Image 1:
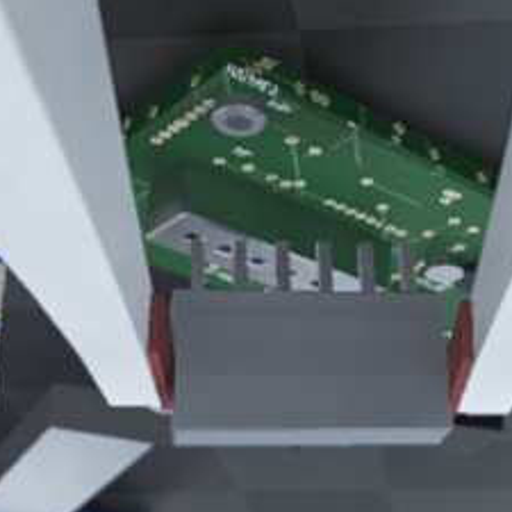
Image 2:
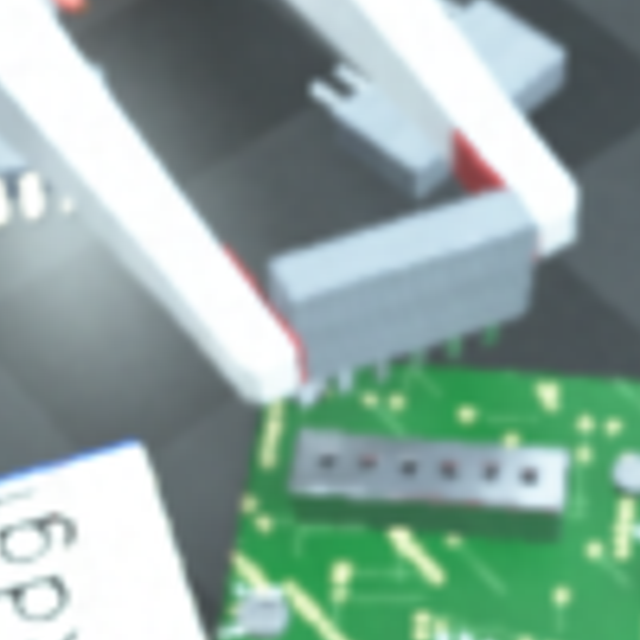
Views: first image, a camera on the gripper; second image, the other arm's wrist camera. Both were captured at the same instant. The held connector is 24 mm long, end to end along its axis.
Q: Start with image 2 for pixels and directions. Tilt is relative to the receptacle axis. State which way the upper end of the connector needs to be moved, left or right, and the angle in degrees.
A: Left, 5 degrees

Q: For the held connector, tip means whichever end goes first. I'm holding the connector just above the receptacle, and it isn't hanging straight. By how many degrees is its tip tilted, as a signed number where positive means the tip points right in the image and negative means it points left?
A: -5°

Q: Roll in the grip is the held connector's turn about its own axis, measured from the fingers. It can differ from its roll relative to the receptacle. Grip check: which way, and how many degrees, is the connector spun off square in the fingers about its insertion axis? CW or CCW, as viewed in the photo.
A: CW 9°

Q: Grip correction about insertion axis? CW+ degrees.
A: -9°

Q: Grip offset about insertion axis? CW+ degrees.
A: +9°

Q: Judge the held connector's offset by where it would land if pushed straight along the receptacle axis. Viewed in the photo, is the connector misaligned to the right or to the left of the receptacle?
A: Left

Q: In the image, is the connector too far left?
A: Yes

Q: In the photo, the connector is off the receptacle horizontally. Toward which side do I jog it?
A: The right side

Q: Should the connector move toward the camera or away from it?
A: toward

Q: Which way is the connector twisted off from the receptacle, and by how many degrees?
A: Counterclockwise, 31°
